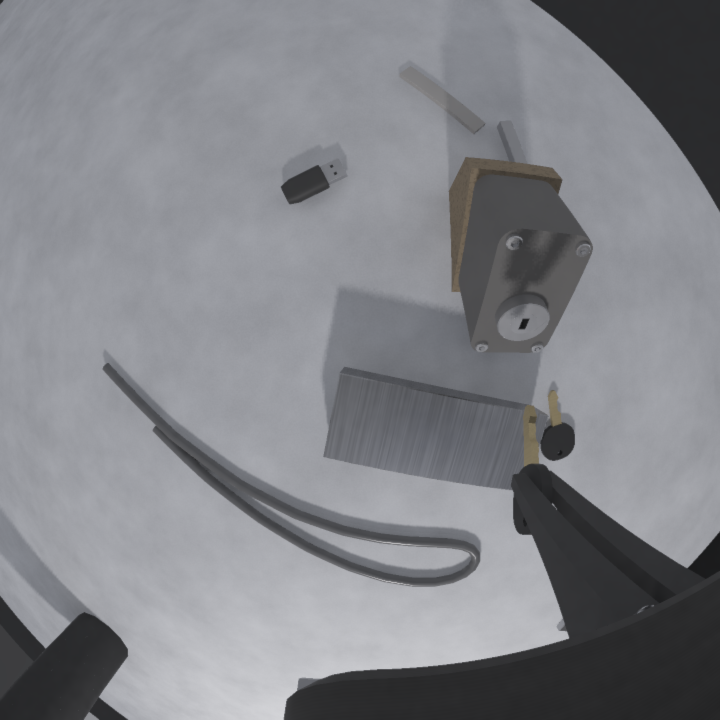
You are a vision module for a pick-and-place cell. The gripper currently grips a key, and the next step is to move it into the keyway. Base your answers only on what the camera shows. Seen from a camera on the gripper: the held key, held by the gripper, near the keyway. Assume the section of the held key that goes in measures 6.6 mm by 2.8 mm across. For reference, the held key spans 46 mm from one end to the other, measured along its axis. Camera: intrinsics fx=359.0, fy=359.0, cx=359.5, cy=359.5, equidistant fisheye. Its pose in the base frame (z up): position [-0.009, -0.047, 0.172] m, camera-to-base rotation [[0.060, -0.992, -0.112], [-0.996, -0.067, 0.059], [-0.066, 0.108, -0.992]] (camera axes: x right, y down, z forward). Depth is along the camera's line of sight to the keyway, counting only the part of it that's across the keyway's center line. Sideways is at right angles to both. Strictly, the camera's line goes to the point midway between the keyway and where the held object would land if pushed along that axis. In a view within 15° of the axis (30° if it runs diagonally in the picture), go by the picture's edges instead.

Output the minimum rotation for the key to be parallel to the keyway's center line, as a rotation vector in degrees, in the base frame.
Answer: [3, 7, 4]

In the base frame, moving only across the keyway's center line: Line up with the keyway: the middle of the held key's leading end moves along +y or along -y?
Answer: -y

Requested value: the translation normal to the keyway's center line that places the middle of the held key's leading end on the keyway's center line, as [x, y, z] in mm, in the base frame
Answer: [1.5, -6.1, 1.2]

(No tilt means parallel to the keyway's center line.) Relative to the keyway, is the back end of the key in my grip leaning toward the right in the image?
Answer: No

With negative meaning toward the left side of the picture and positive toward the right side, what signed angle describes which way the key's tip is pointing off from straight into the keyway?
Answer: +8°

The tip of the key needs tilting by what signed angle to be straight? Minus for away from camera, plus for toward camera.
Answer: -4°

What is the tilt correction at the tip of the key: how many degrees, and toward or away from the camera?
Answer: 4° away from the camera

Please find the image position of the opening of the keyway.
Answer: (523, 323)

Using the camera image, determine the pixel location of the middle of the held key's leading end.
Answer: (529, 406)

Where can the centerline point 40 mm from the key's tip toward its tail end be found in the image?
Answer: (530, 517)

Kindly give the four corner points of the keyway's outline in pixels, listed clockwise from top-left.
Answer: (522, 318), (529, 318), (525, 329), (518, 329)

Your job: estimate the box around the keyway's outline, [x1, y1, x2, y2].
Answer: [518, 318, 529, 329]

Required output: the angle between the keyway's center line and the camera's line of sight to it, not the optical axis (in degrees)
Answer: 52 deg

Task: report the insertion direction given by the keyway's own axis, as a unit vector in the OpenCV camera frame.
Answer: [0.04, -0.81, 0.58]

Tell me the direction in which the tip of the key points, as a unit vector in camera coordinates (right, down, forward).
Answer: [0.14, -0.87, 0.47]

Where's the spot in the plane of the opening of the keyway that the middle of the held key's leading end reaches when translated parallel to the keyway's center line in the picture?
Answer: (509, 326)
